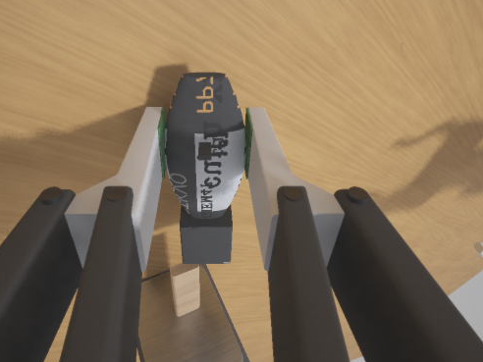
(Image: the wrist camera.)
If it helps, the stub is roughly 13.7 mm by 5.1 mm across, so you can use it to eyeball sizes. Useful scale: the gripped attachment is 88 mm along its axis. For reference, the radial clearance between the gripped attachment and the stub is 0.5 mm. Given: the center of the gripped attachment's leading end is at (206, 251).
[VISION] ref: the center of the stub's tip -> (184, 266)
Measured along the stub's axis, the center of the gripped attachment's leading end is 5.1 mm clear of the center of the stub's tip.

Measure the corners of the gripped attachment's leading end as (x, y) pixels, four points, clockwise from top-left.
(183, 240), (229, 239), (230, 264), (182, 264)
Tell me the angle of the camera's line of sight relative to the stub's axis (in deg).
28
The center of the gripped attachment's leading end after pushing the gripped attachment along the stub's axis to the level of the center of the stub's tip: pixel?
(206, 257)
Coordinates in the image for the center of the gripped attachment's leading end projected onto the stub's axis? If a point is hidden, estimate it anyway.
(184, 261)
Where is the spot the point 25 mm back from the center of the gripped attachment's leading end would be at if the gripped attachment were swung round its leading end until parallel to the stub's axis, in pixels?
(207, 219)
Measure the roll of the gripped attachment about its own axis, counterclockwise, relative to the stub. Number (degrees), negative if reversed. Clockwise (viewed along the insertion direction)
-23
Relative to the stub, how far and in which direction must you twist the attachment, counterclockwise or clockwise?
Twist it 23° counterclockwise.
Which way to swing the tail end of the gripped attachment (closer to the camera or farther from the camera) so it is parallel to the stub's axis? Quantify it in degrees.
6° closer
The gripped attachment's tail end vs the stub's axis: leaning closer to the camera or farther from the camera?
farther
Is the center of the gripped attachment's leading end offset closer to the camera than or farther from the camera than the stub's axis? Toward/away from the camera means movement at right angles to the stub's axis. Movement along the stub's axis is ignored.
farther
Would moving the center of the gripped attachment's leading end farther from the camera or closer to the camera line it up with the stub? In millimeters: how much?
4.3 mm closer
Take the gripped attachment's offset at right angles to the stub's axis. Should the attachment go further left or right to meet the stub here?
left
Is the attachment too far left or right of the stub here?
right
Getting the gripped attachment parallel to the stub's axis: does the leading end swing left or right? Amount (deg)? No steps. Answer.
1° left
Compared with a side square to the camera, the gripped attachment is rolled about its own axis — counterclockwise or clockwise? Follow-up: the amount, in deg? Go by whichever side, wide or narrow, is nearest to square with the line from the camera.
1° clockwise
